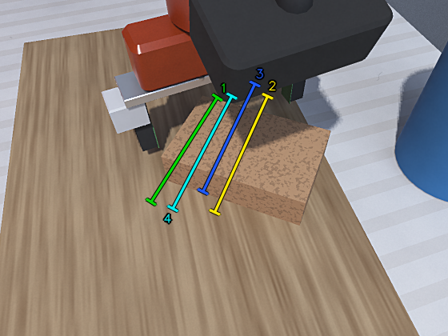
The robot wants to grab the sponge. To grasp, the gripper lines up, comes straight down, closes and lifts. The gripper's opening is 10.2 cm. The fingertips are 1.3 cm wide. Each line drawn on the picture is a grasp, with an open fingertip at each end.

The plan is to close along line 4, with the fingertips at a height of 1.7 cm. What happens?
It's held firmly, and lifts cleanly.
